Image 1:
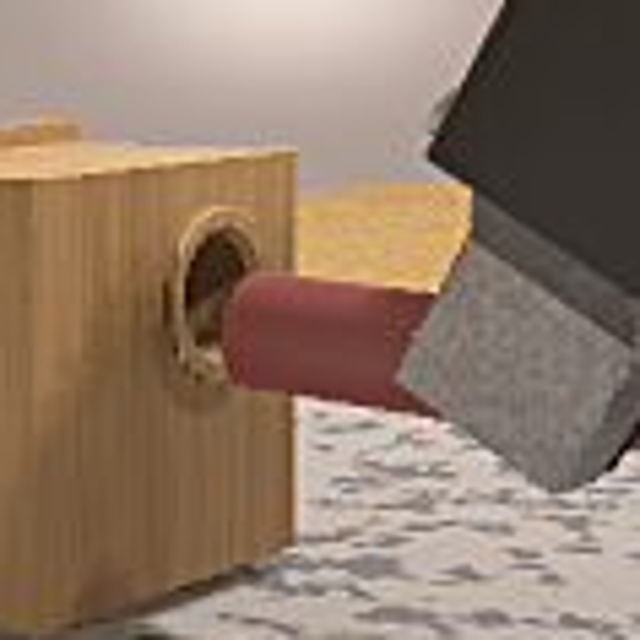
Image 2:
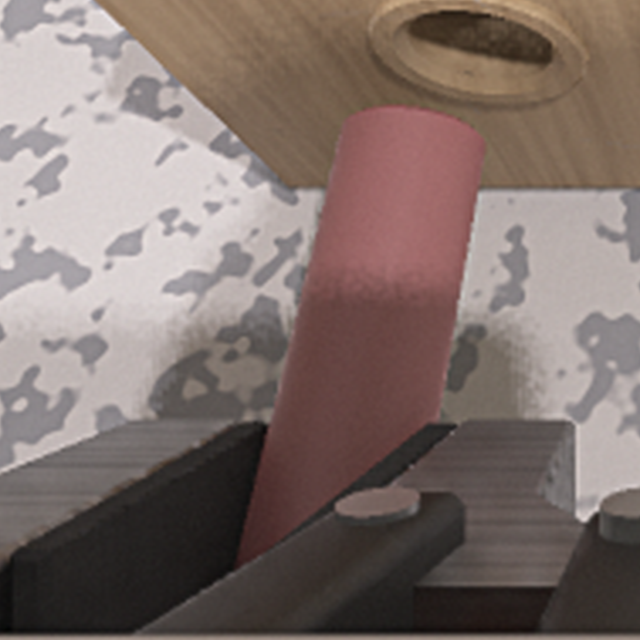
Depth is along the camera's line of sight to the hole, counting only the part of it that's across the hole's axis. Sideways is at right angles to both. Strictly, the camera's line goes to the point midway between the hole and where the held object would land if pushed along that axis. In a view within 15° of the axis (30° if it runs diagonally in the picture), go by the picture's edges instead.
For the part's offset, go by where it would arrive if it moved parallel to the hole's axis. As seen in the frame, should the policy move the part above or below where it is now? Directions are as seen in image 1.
Above
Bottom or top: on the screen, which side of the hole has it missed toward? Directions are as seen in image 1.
bottom
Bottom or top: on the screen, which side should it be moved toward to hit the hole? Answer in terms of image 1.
top
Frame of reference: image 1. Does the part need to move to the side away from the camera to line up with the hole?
Yes
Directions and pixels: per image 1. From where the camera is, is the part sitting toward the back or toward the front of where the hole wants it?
front
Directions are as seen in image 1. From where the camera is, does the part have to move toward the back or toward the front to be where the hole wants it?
back
